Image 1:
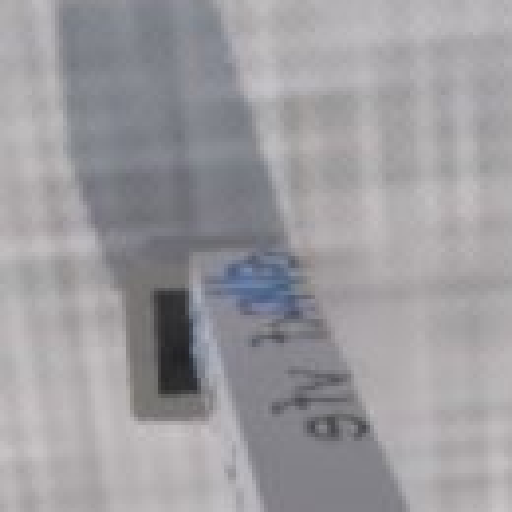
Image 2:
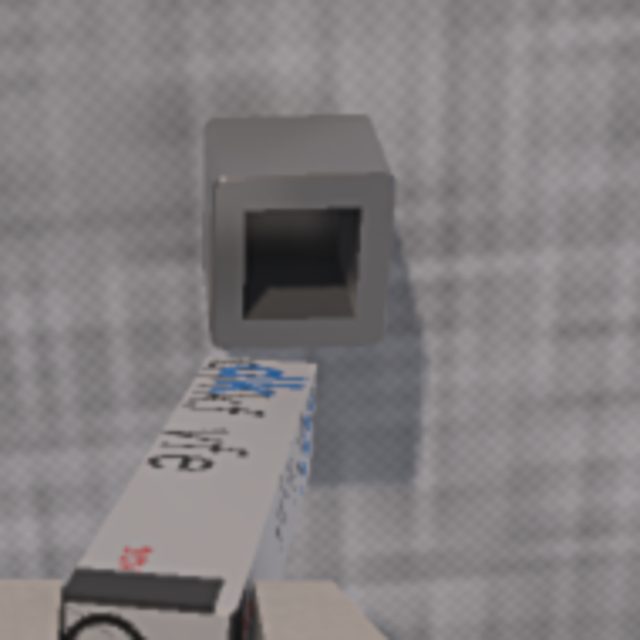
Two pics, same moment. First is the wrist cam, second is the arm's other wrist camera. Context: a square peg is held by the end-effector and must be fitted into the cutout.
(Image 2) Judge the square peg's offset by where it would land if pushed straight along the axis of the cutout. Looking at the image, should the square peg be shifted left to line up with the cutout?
No

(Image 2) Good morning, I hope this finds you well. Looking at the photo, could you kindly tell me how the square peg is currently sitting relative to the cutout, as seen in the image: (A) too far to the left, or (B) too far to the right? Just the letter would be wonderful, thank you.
A

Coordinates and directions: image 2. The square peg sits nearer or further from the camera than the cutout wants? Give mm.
Further, 6.5 mm.

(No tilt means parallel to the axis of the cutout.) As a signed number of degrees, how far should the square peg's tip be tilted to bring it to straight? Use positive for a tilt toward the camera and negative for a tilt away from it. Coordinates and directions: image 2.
+15°

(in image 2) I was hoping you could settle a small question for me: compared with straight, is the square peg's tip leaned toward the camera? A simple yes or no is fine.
No

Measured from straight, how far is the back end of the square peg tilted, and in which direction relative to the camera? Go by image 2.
15°, toward the camera

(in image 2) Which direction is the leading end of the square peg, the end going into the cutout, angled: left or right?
right
